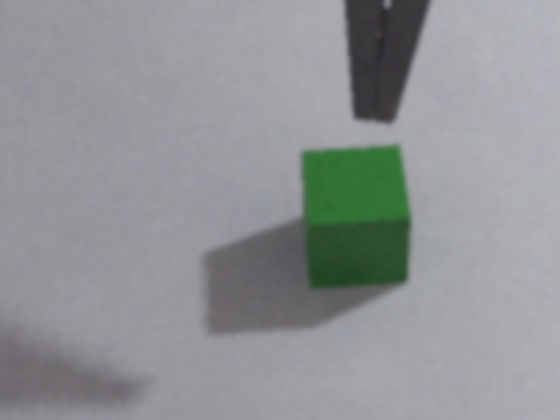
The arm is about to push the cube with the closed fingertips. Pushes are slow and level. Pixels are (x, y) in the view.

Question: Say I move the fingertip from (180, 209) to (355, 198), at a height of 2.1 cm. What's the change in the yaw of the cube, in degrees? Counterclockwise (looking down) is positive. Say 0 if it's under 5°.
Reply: -49
